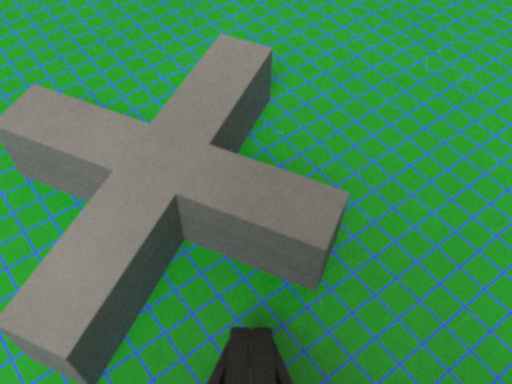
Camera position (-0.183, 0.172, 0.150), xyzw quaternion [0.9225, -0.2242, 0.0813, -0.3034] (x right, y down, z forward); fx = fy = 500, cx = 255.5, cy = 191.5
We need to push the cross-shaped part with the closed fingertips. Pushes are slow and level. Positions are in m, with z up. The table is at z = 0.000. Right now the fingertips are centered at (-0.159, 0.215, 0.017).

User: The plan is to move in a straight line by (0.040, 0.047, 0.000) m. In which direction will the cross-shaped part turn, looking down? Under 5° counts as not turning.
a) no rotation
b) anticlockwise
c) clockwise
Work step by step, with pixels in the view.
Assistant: The push goes from (251, 339) to (292, 168).
In the view, it goes mostly up.
The center of mass is at (167, 182). Projected to the push's height, it's at (166, 176).
The push's line passes right of the center of mass.
Pushing up, right of the center of mass, turns it counterclockwise.
Answer: b

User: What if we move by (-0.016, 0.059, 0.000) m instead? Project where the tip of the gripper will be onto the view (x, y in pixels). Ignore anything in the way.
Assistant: (125, 204)
